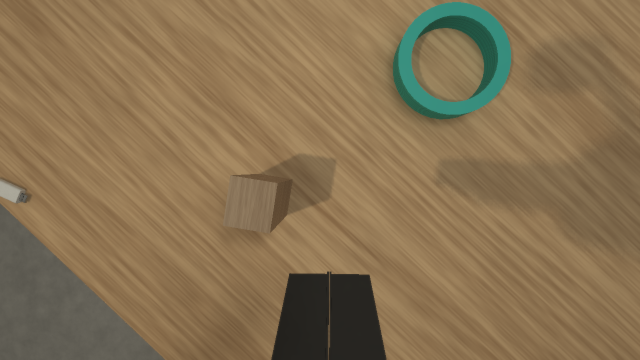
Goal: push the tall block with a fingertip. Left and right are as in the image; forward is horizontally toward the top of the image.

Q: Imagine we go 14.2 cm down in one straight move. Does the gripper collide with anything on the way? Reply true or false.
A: false
